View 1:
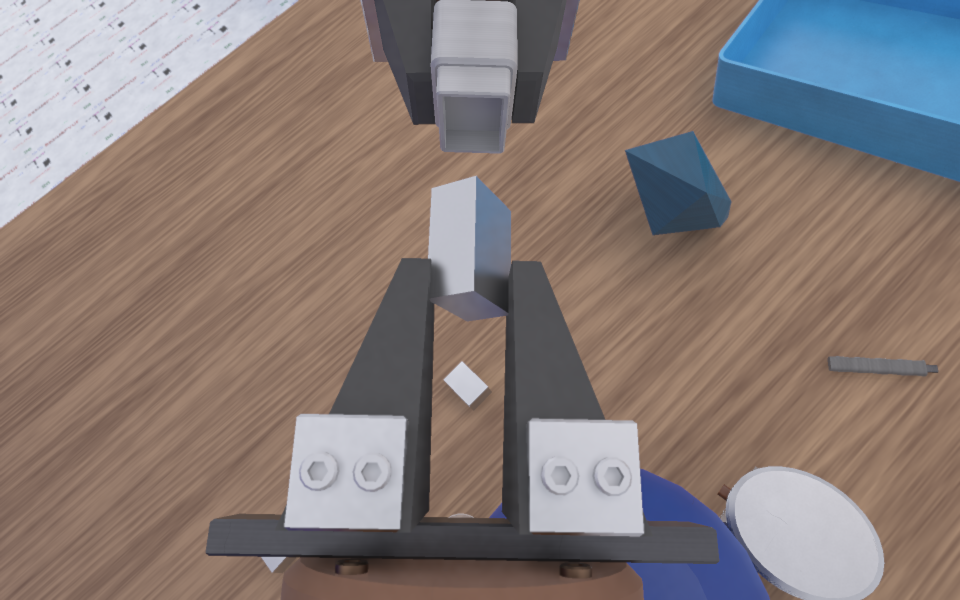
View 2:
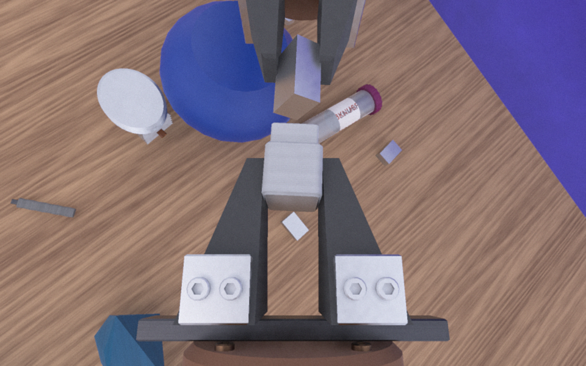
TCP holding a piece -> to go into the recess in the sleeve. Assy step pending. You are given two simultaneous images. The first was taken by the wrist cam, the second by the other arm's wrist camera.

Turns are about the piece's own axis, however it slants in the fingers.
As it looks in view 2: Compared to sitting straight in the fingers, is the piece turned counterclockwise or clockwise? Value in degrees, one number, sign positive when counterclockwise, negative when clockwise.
-30

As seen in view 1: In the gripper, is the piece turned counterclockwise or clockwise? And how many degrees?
30° counterclockwise

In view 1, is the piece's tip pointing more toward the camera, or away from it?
Away

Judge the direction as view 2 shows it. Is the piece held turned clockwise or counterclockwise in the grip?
Clockwise

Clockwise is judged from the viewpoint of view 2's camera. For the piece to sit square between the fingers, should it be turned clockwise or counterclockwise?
Counterclockwise
